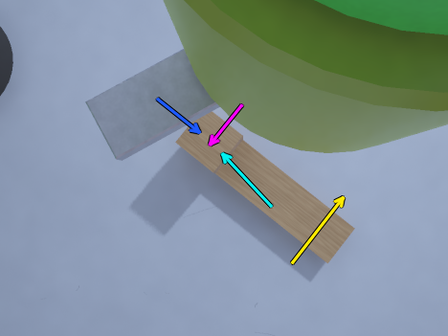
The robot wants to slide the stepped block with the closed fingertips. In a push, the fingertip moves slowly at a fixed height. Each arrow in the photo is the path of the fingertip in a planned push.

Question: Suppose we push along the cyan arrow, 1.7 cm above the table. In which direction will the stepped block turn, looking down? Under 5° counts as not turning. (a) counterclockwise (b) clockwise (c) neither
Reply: c
